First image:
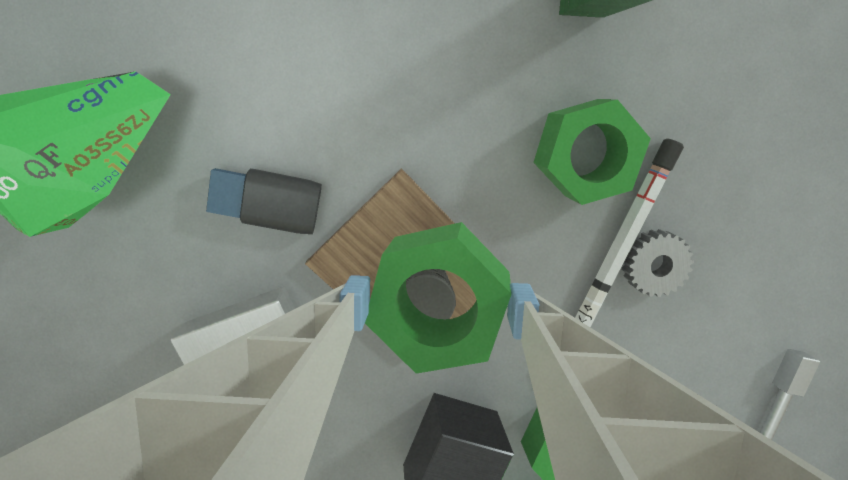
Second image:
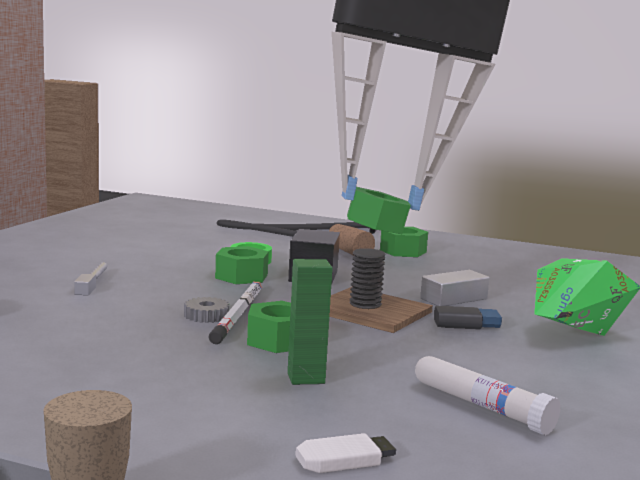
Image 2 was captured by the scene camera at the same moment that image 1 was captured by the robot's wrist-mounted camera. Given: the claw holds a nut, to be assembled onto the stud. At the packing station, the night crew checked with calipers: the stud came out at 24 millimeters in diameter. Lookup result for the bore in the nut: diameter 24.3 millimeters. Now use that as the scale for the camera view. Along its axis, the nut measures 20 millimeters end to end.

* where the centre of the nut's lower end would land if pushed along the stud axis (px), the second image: [371, 258]
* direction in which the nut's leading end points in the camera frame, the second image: [-0.27, 0.95, 0.18]
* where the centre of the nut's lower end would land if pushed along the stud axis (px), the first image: [434, 262]
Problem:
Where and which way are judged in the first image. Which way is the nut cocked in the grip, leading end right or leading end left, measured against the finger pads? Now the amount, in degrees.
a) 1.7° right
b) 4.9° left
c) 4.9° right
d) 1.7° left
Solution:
c
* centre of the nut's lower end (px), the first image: [442, 284]
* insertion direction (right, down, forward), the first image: [-0.09, -0.26, 0.96]
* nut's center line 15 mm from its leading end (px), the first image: [437, 301]
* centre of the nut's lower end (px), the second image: [374, 224]
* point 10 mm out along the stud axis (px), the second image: [370, 238]
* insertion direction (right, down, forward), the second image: [-0.06, 0.97, 0.23]
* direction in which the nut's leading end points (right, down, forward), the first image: [0.13, -0.26, 0.96]
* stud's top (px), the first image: [425, 304]
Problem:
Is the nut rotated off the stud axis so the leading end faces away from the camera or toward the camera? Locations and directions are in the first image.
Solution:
away
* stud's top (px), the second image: [369, 252]
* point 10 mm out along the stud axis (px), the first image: [428, 314]
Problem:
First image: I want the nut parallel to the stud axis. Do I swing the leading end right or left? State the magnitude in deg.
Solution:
12.0° left
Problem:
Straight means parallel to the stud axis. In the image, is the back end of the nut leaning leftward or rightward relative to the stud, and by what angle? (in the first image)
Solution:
Leftward, 12.0°
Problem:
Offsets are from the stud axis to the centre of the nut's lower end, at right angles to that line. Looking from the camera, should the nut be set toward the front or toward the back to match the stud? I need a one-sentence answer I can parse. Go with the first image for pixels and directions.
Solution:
It should be set toward the back.
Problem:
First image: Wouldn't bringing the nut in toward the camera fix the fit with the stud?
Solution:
No
